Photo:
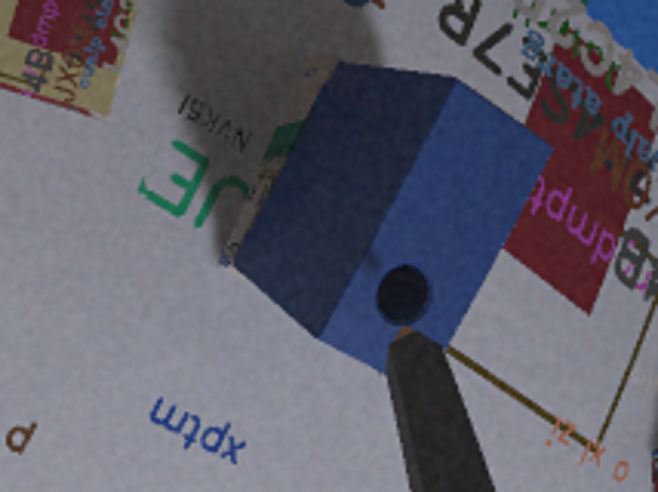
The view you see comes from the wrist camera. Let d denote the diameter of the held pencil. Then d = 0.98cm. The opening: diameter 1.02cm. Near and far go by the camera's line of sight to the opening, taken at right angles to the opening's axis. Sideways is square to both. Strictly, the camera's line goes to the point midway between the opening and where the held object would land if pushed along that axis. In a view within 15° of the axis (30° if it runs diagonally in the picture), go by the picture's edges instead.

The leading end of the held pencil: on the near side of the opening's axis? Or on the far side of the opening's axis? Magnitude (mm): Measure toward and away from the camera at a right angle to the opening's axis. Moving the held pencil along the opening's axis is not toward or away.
2.0 mm to the near side

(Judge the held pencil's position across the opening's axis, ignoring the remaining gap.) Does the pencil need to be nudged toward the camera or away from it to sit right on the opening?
Away from it

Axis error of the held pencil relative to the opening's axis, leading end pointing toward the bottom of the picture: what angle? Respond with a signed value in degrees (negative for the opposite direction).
-12.1

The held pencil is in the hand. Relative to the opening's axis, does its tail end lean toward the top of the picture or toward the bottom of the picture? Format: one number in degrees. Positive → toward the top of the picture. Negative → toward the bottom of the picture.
-12.1

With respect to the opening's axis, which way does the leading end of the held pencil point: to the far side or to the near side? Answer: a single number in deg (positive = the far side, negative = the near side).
15.1

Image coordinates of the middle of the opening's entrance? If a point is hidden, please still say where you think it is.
[404, 294]

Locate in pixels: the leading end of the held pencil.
[403, 327]

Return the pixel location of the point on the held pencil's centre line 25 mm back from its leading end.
[422, 386]

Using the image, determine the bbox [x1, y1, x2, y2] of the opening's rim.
[378, 266, 430, 322]

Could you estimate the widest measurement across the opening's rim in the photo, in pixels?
58

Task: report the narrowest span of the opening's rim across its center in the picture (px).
49

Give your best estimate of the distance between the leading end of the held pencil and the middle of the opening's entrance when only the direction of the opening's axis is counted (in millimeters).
9.0

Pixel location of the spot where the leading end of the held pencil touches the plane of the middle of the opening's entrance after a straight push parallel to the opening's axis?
[382, 312]
